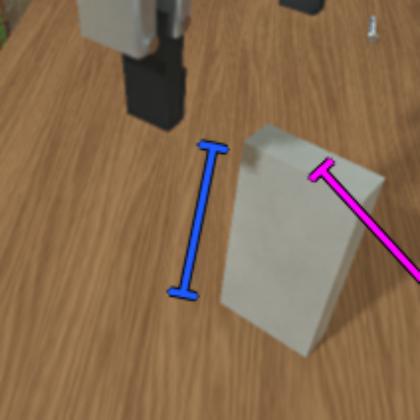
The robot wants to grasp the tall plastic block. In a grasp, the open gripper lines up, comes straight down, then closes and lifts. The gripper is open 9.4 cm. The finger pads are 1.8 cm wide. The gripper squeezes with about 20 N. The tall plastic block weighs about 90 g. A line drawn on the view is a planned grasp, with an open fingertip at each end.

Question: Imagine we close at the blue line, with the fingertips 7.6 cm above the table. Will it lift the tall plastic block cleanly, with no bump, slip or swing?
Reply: No.
